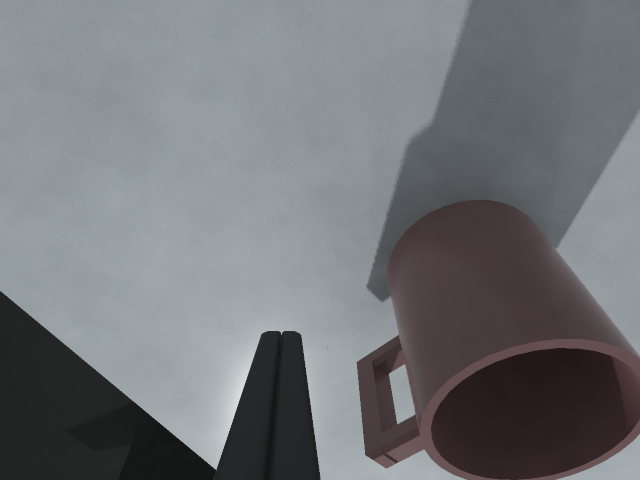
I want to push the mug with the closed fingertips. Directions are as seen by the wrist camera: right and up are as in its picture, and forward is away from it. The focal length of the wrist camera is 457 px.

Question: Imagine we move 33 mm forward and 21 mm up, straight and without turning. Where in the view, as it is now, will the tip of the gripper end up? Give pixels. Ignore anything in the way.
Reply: (288, 262)

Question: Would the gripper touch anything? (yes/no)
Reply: no

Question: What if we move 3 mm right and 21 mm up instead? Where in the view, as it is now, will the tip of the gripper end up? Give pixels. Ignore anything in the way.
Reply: (291, 267)

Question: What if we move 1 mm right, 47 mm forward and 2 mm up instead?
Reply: (294, 306)

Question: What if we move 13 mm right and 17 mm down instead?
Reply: (325, 391)

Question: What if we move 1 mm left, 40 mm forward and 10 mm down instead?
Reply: (287, 339)

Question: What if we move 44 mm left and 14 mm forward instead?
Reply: (155, 326)

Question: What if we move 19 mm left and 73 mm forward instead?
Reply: (252, 302)
